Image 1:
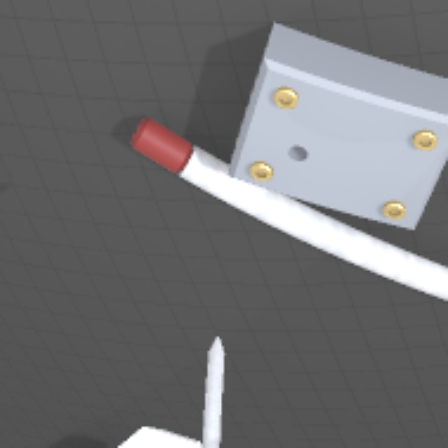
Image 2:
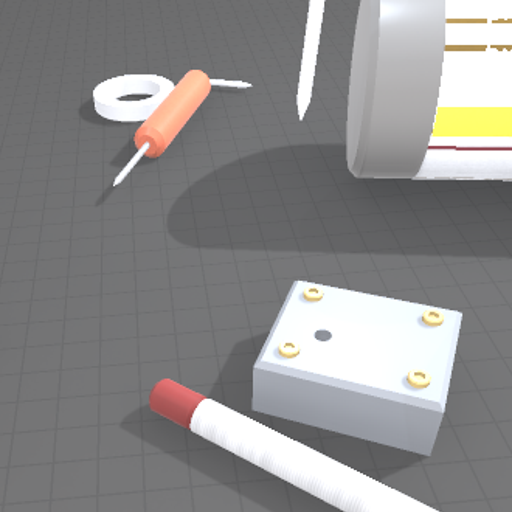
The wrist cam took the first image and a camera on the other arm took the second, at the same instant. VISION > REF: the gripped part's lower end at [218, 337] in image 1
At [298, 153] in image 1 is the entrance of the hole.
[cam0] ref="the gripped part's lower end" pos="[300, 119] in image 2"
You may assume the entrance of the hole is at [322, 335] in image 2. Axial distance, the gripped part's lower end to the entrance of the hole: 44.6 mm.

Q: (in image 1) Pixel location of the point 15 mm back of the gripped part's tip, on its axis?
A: [212, 422]
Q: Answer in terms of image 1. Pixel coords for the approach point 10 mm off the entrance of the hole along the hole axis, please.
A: [292, 189]
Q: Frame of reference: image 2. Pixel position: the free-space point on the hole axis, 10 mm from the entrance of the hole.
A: [327, 295]
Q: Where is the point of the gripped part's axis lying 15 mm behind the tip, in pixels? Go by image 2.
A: [315, 15]
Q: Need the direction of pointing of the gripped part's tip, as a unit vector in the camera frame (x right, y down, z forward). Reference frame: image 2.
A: [-0.02, 0.71, 0.70]
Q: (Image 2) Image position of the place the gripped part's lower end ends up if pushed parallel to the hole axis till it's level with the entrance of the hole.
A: [285, 334]
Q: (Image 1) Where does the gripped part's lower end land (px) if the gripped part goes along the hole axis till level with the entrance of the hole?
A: [256, 149]
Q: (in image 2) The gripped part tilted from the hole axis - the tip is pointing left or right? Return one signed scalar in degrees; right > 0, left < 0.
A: -4
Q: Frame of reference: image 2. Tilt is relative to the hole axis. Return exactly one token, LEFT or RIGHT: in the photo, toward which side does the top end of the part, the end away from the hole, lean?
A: RIGHT
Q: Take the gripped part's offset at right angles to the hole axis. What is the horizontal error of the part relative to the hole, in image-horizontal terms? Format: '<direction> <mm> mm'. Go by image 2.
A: left 7 mm
